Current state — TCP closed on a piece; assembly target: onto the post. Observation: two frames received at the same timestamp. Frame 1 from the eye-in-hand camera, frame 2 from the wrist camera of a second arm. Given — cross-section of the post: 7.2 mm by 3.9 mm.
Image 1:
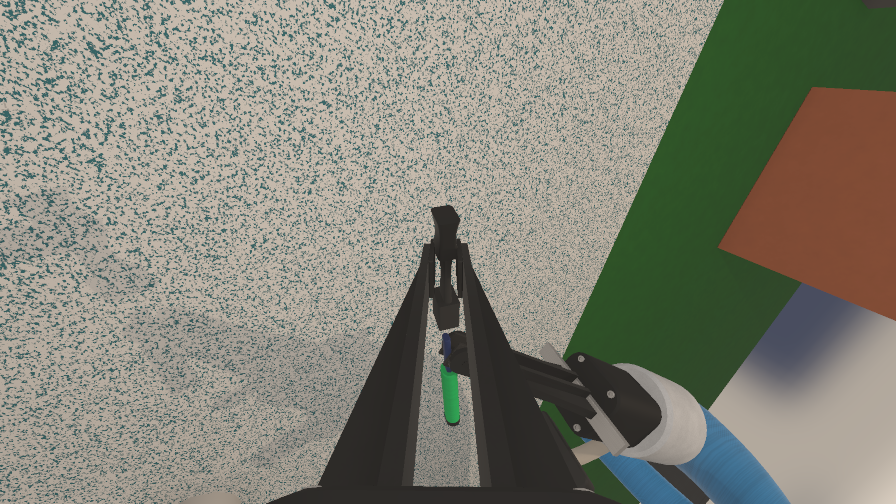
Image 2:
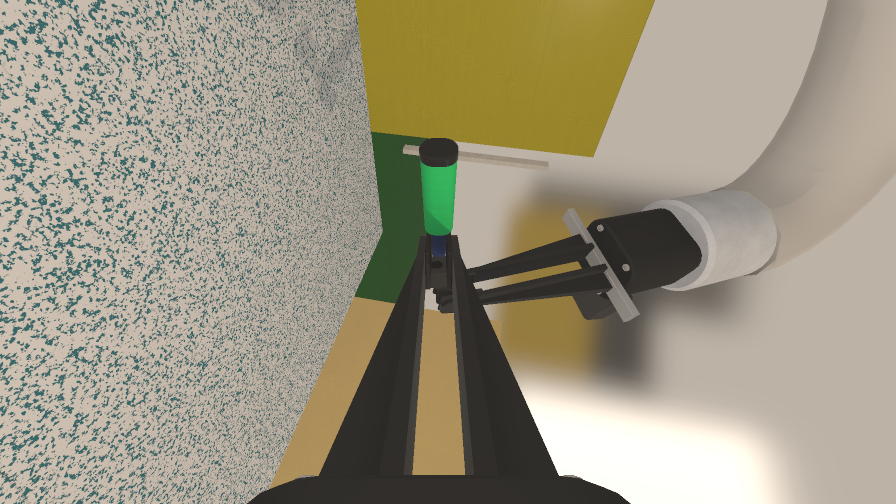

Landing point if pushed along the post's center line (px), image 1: [446, 334]
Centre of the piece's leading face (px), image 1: [445, 319]
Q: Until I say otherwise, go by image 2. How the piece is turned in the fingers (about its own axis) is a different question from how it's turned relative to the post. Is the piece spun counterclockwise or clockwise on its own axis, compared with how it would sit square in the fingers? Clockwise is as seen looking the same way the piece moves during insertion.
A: Counterclockwise
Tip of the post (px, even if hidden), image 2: [438, 253]
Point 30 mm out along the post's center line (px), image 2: [438, 277]
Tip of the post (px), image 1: [446, 336]
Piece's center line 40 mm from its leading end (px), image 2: [445, 291]
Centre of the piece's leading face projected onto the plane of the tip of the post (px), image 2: [435, 255]
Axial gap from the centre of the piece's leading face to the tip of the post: 11.3 mm
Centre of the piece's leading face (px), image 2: [435, 264]
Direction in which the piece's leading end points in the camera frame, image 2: [-0.14, -0.47, -0.87]
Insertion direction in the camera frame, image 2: [0.00, -0.46, -0.89]
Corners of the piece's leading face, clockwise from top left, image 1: [432, 311], [451, 307], [459, 326], [439, 331]
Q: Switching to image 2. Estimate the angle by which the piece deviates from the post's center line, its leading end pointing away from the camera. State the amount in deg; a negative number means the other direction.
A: +1
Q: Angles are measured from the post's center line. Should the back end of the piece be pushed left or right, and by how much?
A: Left, 8°
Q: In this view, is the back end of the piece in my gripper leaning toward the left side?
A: No
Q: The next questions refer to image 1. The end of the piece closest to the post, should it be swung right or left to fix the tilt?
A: It should be swung right.
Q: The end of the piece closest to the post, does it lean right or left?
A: It leans left.
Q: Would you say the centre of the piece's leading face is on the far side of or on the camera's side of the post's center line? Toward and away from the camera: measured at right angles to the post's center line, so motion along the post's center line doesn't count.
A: Far side
